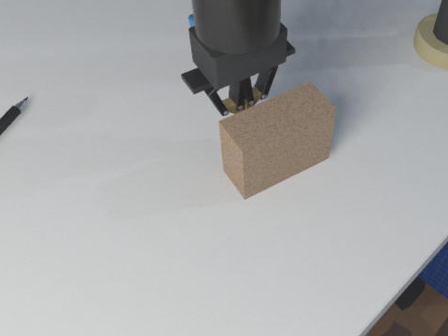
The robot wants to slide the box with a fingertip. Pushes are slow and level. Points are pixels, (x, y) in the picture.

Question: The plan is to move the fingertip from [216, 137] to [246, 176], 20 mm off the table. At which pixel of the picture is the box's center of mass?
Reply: [277, 140]

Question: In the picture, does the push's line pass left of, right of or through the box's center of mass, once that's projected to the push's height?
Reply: Left of it

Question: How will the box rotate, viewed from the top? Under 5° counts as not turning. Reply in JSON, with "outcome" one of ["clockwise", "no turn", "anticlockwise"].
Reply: {"outcome": "anticlockwise"}
